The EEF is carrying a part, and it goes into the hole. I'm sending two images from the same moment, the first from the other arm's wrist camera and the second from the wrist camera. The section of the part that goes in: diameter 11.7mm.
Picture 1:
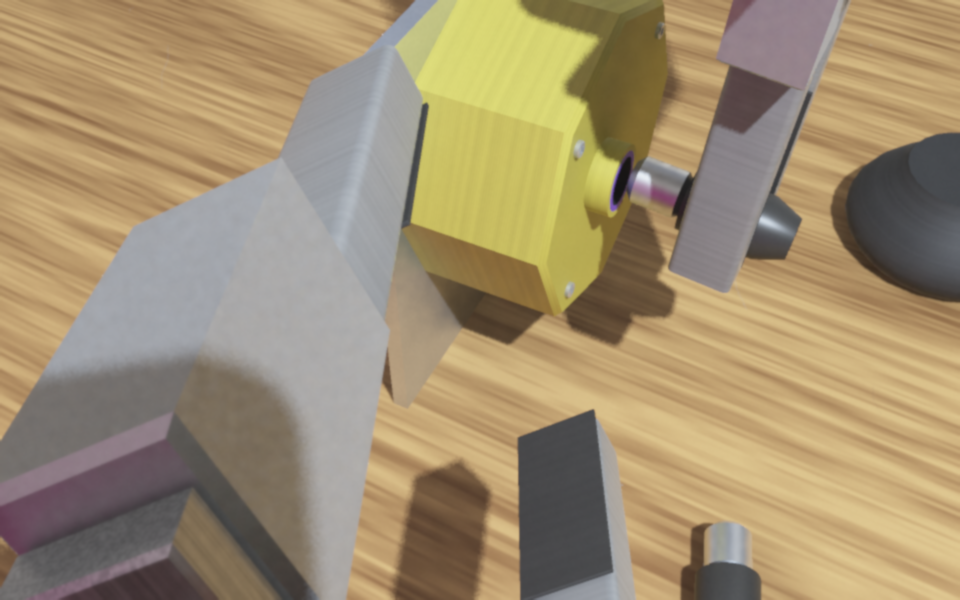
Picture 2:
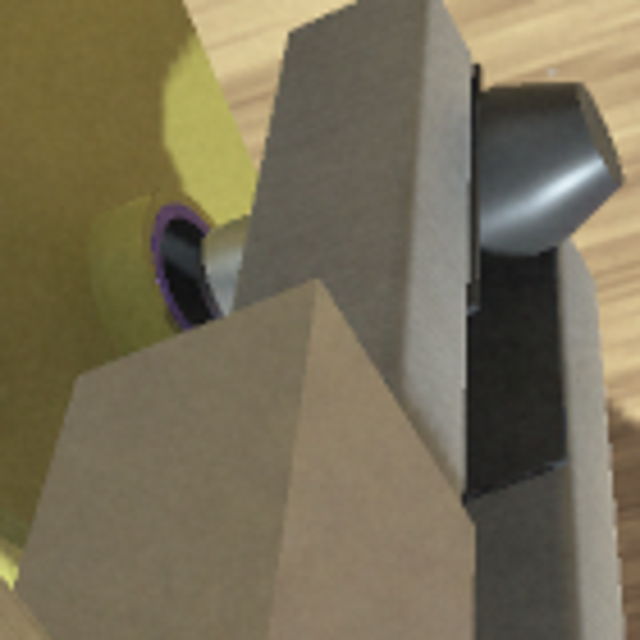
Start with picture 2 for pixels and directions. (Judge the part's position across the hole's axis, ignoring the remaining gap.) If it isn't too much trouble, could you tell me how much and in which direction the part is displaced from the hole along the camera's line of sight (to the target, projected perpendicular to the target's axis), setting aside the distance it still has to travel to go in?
2 mm toward the camera

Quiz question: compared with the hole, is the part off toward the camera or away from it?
Toward it

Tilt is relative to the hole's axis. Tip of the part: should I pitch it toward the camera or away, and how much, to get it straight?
Away, 5°

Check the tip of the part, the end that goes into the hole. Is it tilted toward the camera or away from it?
Toward the camera

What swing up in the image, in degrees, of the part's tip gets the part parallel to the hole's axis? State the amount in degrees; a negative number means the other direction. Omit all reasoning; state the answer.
2

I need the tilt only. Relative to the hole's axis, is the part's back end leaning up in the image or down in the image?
Up
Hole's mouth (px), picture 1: (621, 181)
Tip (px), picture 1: (633, 176)
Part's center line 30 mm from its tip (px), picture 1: (752, 223)
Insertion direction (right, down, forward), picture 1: [-0.90, -0.32, 0.31]
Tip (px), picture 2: (218, 292)
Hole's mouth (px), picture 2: (196, 277)
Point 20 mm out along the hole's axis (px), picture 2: (376, 211)
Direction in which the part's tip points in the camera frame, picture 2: [-0.90, 0.37, 0.24]
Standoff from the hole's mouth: 3 mm
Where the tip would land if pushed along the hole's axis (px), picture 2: (193, 301)
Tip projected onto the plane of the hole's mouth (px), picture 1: (621, 173)

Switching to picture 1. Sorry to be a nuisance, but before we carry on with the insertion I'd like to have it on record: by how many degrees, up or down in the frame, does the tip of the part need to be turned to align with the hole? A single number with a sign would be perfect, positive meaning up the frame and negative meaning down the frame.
-4°

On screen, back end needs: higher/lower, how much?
Higher, 4°

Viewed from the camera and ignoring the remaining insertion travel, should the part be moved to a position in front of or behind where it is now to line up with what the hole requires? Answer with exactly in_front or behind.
behind
